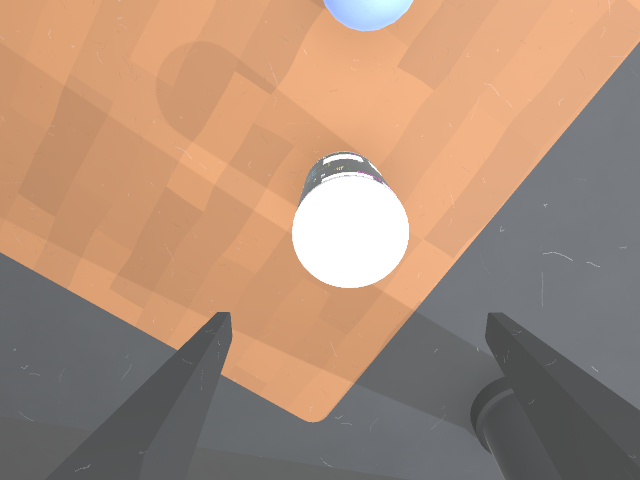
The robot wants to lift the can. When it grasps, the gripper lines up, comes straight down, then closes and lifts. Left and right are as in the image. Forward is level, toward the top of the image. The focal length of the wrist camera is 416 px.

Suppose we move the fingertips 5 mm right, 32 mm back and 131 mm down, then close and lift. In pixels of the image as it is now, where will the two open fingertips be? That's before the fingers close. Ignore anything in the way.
(284, 268) and (416, 268)

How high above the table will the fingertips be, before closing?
88 mm

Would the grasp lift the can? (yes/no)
no

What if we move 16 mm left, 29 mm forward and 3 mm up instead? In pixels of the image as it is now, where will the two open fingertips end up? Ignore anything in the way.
(173, 248) and (450, 247)

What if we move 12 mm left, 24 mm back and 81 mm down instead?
(245, 288) and (405, 288)

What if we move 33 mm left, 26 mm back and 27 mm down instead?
(173, 346) and (378, 347)

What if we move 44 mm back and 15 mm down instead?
(246, 399) and (459, 400)
